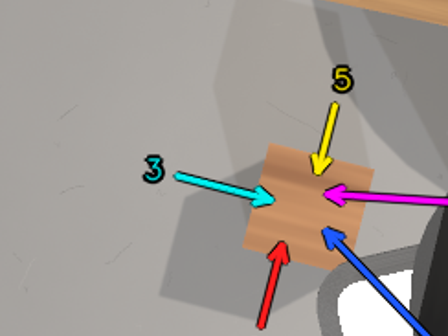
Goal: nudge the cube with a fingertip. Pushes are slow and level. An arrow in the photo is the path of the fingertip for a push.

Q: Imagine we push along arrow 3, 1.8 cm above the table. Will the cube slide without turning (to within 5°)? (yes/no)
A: yes
